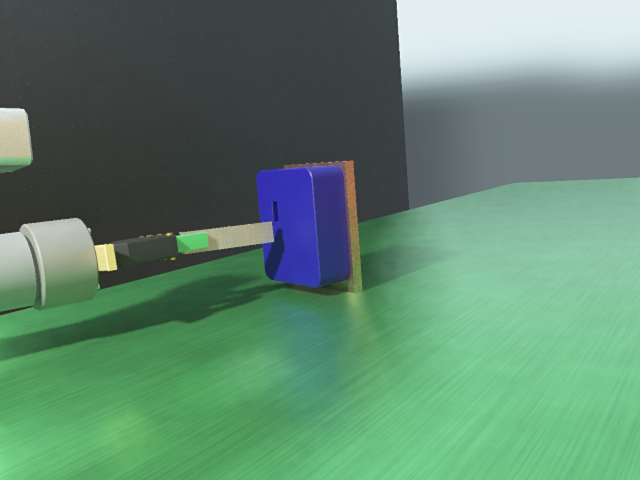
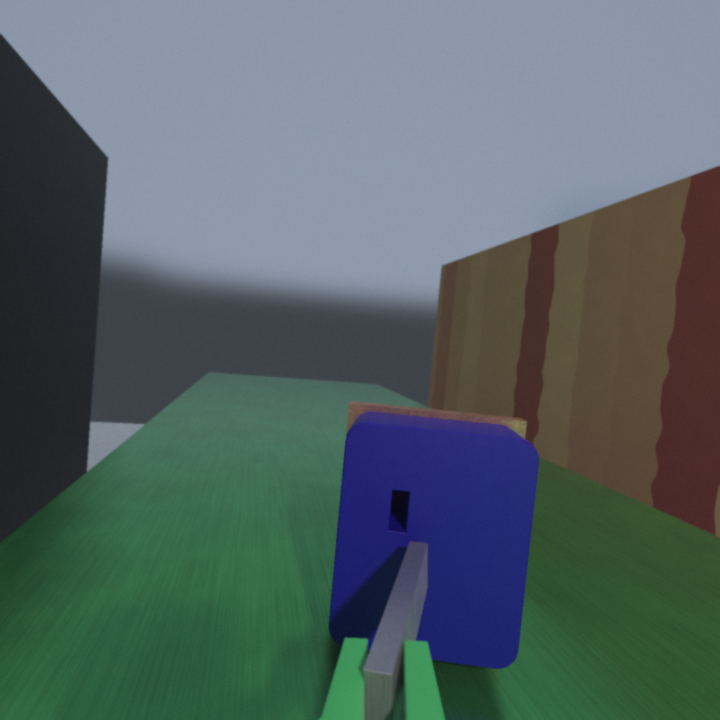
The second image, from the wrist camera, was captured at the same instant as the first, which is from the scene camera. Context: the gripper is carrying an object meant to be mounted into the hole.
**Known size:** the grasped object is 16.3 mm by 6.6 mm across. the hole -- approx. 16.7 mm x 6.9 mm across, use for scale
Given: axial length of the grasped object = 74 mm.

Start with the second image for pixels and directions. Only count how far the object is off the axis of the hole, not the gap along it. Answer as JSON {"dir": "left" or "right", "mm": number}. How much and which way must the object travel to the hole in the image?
{"dir": "left", "mm": 6}

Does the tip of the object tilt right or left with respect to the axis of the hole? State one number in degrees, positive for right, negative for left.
9.6

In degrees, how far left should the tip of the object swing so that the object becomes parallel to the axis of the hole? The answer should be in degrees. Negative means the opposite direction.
9.6

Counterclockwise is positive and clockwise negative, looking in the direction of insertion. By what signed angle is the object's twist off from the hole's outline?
+5.5°

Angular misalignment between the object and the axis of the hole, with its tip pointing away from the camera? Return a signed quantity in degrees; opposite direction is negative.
2.0

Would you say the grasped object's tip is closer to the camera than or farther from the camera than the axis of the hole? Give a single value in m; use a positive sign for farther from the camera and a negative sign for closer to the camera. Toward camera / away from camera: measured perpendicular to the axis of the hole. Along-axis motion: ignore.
0.016

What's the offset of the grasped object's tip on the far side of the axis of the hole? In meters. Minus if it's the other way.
0.016
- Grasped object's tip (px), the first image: [271, 231]
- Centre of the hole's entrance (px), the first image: [275, 211]
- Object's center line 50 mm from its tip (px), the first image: [212, 239]
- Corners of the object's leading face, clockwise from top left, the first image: [268, 221], [271, 221], [274, 241], [271, 241]
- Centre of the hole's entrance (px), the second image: [399, 511]
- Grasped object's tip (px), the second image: [418, 563]
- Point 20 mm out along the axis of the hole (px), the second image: [399, 531]
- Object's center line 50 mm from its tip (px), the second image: [395, 644]
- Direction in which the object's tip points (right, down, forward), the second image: [0.25, -0.01, 0.97]
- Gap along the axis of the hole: 0.011 m
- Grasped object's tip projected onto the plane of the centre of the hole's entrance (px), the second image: [417, 550]
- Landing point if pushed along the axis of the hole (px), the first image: [282, 229]

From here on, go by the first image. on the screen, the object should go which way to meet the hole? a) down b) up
b

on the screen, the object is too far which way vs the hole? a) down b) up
a
